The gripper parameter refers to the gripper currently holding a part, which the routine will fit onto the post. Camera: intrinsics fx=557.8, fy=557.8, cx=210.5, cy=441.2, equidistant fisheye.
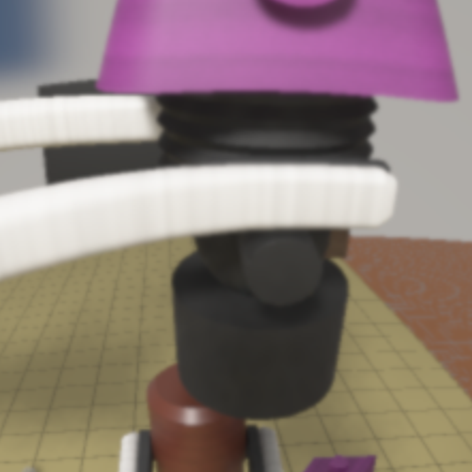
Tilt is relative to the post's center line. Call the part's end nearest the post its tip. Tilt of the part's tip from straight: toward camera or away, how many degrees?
Away, 4°
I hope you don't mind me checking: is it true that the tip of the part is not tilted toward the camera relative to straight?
Yes
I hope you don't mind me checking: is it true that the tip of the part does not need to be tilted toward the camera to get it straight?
No
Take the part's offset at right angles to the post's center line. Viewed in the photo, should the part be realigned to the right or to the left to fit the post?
Left
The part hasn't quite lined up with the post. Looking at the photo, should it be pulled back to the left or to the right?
It should be pulled back to the left.
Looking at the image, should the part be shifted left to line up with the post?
Yes
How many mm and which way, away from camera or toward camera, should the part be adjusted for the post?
2 mm toward the camera.
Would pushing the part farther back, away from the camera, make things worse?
Yes
